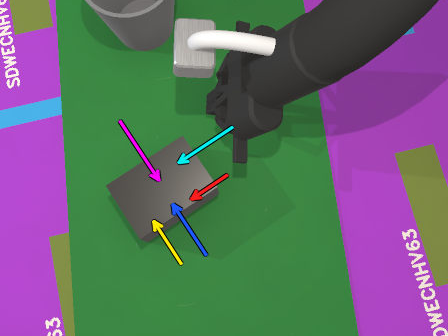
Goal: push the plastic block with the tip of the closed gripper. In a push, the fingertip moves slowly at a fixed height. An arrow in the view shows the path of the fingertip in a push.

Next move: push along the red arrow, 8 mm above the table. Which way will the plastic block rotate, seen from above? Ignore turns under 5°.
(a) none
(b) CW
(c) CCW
b
